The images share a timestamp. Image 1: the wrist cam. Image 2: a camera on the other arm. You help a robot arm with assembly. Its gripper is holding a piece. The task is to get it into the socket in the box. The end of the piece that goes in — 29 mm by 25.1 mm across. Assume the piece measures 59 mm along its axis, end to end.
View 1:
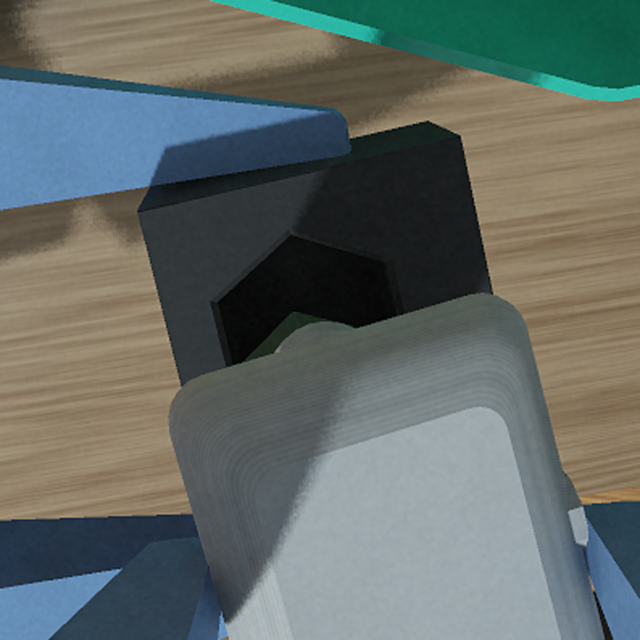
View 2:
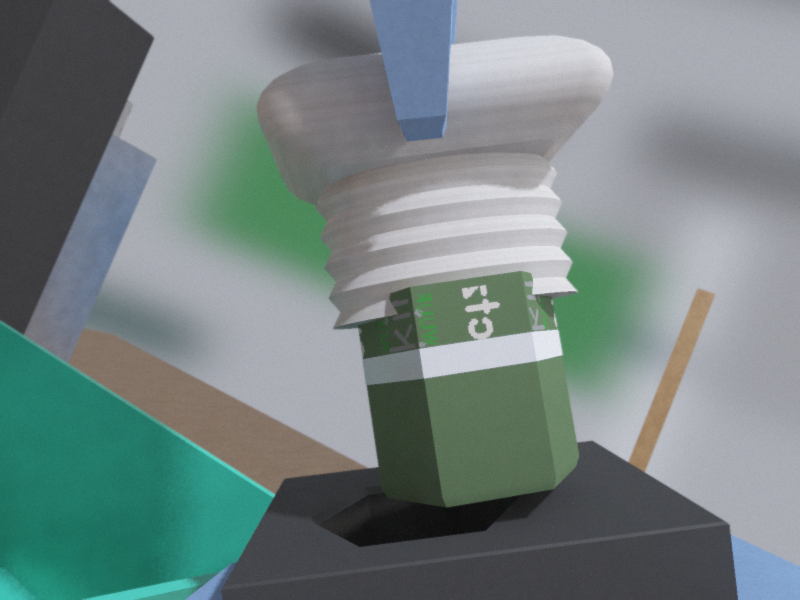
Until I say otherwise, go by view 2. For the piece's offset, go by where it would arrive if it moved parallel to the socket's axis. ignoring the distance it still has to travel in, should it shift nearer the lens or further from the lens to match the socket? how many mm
further from the lens, 1.1 mm
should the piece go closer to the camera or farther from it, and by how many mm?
farther from the camera, 1.1 mm
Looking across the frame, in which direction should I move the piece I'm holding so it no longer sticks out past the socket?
To the left.
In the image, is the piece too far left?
No
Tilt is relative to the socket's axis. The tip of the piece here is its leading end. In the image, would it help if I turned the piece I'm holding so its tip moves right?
No
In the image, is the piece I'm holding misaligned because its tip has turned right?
Yes
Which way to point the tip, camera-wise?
Away from the camera.
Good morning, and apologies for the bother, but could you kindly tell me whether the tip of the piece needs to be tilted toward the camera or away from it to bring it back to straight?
Away
